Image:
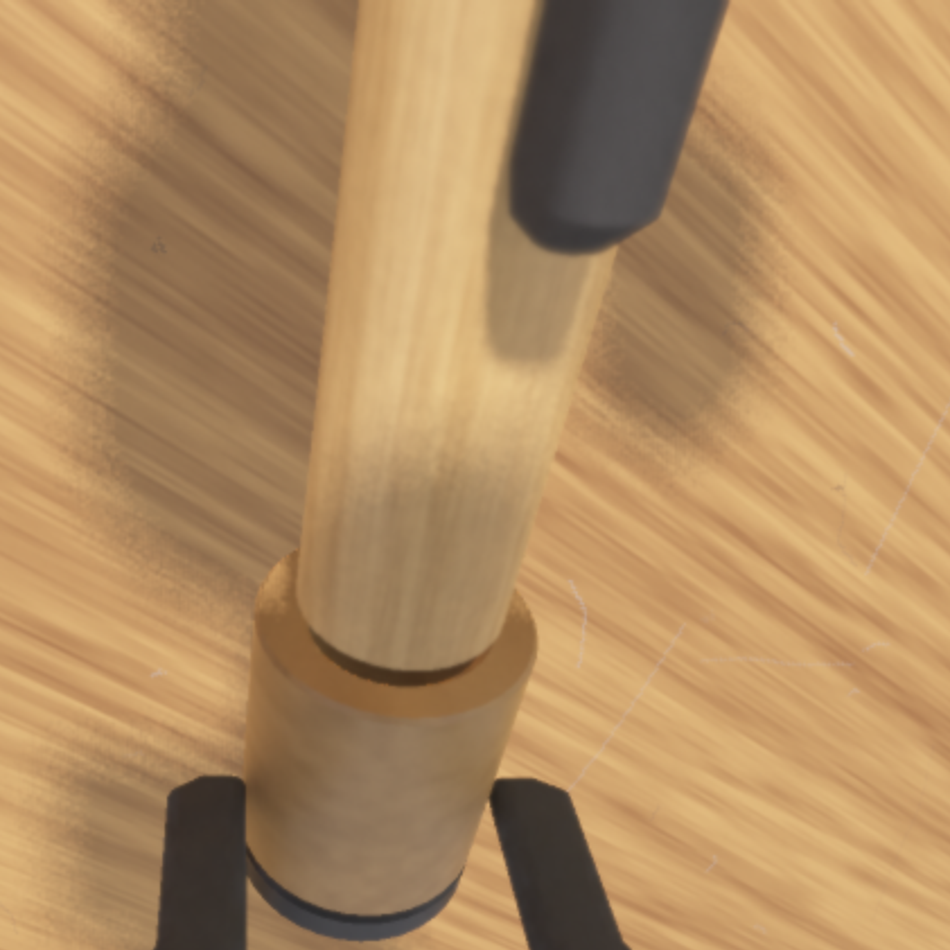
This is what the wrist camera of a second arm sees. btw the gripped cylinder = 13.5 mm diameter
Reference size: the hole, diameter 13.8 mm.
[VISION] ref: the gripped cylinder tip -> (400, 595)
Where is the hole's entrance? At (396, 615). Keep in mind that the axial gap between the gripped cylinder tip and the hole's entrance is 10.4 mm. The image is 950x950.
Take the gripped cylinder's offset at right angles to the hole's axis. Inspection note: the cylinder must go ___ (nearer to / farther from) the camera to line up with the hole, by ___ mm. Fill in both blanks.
Farther from, 10 mm
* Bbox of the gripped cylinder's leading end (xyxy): [296, 530, 504, 670]
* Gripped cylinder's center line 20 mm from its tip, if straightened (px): (459, 301)
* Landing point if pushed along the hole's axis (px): (378, 704)
